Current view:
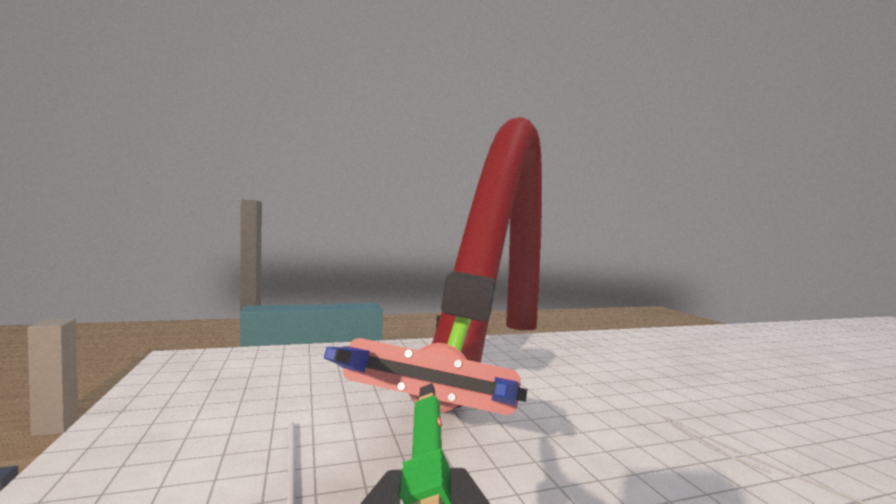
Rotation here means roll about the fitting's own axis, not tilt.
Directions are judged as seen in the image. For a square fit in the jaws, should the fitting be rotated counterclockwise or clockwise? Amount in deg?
clockwise, 21°

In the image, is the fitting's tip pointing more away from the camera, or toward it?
away
